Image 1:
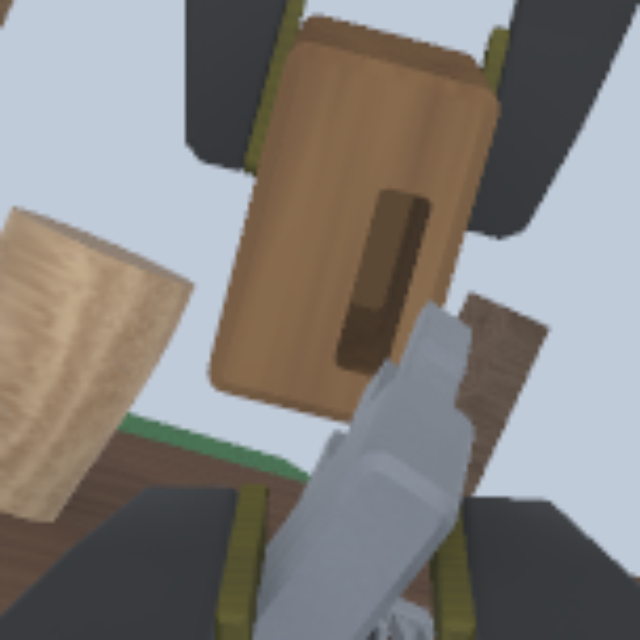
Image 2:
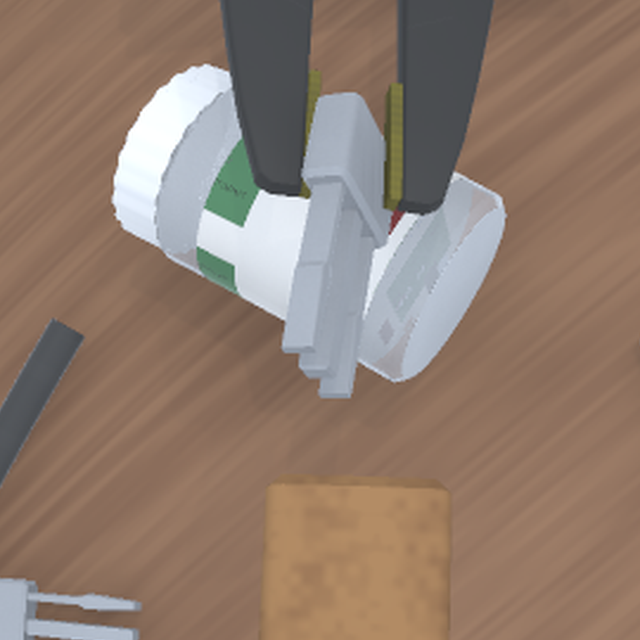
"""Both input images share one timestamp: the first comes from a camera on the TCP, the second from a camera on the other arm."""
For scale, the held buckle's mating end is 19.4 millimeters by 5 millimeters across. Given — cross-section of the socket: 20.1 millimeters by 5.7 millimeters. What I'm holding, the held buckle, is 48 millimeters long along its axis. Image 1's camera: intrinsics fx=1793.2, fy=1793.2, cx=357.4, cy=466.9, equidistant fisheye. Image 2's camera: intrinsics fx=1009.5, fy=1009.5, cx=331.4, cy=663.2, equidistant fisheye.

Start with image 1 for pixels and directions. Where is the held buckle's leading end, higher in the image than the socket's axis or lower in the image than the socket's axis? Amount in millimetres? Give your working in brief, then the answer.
Tip at (398, 388), socket at (382, 284)
Gap along the axis ≈ 23.2 mm
Pushed straight in, it lands at (394, 325)
Its miss has a component of 41.1 px down in the image
Scale that way ≈ 9.25 px/mm
Offset = 41.1 / 9.25 = 4.4 mm
=> Lower, 4.4 mm
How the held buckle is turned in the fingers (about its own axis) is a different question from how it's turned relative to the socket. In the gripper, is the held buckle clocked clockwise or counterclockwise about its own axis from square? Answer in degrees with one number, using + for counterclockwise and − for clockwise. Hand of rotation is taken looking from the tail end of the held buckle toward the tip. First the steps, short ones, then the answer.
Across its tip, its midline runs from (376, 373) to (420, 403)
Square in the fingers, that would run from (371, 386) to (424, 390)
So it's rolled about 32° clockwise
=> -32
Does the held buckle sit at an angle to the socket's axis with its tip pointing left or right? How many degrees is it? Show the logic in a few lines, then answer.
Tip at (398, 388)
30 mm back along its center line: (355, 510)
If it were straight, that would be at (404, 499)
The difference has a component of 48.5 px left
At about 12.97 px/mm, that's 48.5 / 12.97 = 3.7 mm
Its tail end leans asin(3.7 / 30) = 7° that way, so its tip points right
=> Right, 7 degrees
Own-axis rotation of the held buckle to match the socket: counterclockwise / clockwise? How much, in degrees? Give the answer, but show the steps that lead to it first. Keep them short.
Across its tip, its midline runs from (376, 373) to (420, 403)
Matched to the socket, that would run from (372, 380) to (423, 395)
So it's rolled about 19° clockwise
=> Counterclockwise, 19 degrees
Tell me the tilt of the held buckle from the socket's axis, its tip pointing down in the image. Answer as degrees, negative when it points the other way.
-2
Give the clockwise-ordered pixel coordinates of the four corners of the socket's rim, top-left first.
(380, 185), (433, 199), (383, 379), (331, 366)
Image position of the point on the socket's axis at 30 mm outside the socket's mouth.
(384, 361)
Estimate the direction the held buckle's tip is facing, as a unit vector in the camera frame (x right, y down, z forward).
[0.13, -0.36, 0.93]
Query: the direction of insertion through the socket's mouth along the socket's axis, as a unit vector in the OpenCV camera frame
[0.01, -0.33, 0.94]
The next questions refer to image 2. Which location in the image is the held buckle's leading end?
(317, 373)
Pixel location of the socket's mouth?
(327, 515)
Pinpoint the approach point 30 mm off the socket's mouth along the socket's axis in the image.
(334, 323)
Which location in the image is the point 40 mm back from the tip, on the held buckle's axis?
(354, 166)
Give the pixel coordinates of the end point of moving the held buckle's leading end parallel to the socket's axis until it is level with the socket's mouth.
(311, 522)
